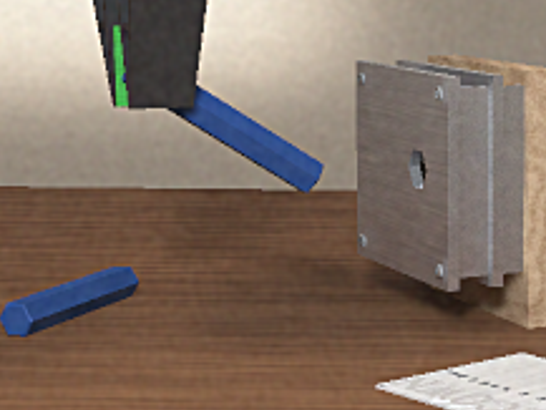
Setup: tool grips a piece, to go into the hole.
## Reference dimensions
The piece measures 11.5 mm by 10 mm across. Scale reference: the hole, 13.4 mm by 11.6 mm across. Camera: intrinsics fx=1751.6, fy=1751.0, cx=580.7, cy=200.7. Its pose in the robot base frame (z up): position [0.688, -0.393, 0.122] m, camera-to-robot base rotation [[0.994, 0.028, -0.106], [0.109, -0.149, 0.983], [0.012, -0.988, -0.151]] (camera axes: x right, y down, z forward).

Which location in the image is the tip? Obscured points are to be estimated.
(313, 178)

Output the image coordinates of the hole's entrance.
(417, 168)

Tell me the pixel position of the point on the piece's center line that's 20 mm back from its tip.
(258, 144)

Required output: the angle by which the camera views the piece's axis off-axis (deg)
72

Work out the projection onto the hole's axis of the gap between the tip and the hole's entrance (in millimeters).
34.4

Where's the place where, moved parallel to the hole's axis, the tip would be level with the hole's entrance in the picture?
(417, 172)

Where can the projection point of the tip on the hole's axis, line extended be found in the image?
(313, 175)

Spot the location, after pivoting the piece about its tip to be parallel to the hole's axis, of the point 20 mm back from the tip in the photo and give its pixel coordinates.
(249, 182)

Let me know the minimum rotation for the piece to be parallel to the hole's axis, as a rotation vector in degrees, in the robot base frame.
[20, -27, 4]

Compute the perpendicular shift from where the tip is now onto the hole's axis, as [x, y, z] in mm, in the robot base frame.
[0.0, 0.1, 1.0]

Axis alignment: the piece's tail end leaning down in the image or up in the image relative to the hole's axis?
Up

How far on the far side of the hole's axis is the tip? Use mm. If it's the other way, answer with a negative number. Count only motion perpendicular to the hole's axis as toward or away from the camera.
0.1

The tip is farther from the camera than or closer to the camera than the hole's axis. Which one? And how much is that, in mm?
0.1 mm farther

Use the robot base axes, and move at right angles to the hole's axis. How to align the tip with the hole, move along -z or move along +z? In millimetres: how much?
1.0 mm +z

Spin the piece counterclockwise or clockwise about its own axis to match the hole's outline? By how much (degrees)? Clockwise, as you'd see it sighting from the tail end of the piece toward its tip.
Can't tell exactly from this view: probably between 28° clockwise and 3° counterclockwise. A closer look or another angle would help.
